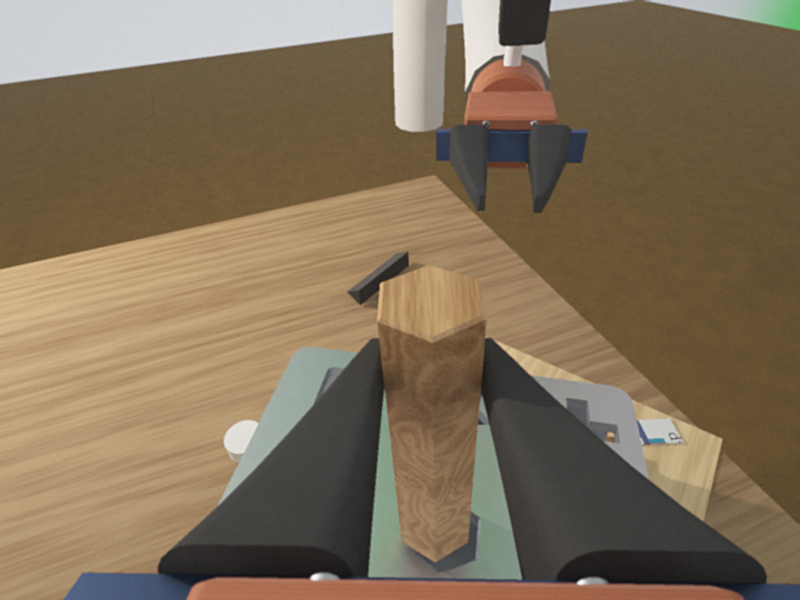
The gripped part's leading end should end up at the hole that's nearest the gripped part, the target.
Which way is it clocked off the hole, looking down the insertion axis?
Counterclockwise
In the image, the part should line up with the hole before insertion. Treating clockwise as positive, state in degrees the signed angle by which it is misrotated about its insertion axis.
-10°
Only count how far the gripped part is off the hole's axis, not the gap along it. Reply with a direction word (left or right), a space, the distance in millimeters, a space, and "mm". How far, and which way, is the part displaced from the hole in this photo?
left 4.6 mm
